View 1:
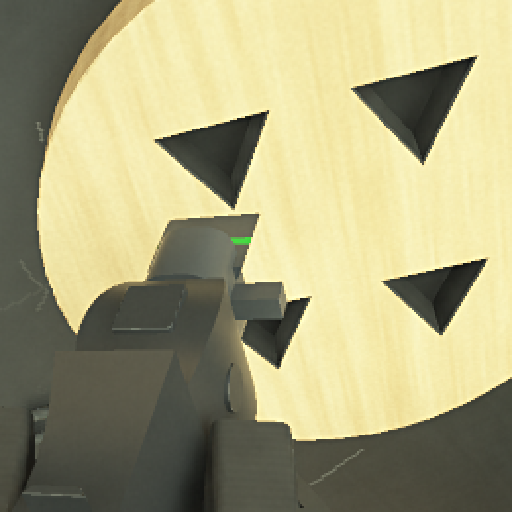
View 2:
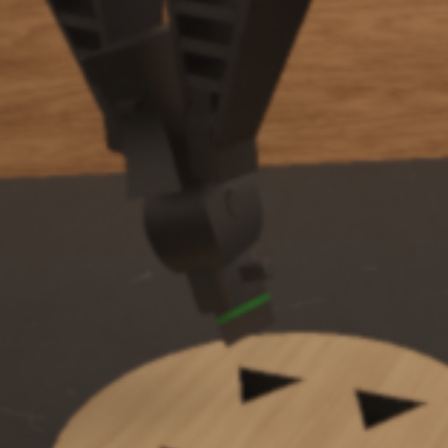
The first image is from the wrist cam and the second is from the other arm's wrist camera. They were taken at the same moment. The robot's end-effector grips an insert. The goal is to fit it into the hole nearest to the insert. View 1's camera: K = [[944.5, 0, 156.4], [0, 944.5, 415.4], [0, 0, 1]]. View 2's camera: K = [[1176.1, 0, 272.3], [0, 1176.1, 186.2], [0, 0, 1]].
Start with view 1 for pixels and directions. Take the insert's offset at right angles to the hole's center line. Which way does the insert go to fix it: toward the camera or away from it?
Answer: Toward the camera, 4.5 mm.
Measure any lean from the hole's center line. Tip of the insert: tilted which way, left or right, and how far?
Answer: 15° to the right
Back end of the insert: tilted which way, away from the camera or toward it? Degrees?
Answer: Away from the camera, 3°
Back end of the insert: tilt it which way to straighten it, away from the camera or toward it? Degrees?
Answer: Toward the camera, 3°
